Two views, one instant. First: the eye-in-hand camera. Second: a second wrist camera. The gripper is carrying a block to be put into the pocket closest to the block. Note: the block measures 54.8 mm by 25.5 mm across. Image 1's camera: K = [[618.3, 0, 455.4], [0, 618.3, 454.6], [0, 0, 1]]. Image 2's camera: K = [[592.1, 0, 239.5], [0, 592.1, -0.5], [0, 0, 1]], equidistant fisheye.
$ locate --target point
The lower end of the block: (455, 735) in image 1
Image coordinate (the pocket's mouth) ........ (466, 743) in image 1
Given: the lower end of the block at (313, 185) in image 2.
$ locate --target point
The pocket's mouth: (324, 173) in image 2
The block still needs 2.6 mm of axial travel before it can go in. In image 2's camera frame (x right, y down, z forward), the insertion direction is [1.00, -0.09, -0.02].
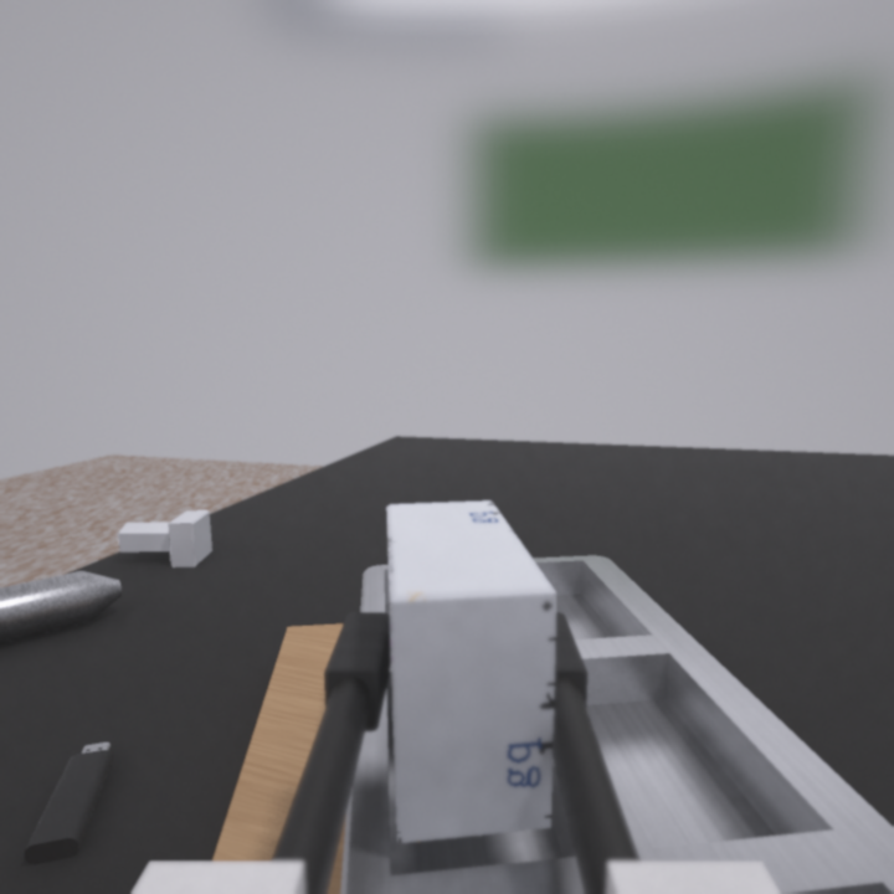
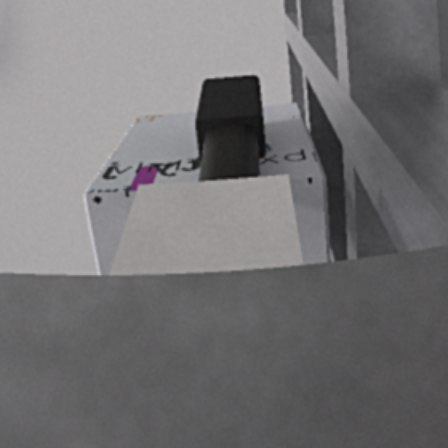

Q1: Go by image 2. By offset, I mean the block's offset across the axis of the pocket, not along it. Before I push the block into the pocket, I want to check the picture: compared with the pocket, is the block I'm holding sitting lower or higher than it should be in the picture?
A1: lower
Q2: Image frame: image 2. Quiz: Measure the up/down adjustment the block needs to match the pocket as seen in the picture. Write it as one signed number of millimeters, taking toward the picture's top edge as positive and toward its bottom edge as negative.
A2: +3 mm
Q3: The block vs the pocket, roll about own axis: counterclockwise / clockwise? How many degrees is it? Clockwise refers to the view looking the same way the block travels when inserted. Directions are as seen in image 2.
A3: 0°
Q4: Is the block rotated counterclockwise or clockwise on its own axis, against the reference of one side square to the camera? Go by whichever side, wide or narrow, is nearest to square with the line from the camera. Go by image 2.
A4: clockwise
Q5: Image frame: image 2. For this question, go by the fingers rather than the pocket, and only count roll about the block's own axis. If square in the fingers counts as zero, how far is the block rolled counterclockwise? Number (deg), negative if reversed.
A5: 7
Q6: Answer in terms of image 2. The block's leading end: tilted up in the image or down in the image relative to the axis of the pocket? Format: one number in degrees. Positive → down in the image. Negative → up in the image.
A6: 0
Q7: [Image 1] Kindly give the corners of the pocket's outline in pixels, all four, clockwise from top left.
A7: (386, 671), (512, 663), (591, 855), (390, 876)
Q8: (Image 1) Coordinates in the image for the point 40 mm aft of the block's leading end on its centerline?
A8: (454, 552)
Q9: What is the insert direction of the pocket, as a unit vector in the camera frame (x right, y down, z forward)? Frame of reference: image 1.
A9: [0.00, 0.98, 0.18]
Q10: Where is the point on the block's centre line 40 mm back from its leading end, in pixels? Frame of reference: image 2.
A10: (134, 199)
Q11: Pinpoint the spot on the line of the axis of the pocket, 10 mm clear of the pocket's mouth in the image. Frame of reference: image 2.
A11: (279, 177)
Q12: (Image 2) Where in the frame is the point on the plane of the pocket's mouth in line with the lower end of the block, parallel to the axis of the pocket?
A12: (325, 184)
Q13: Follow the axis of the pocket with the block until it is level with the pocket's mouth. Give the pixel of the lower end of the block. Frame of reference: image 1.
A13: (455, 746)
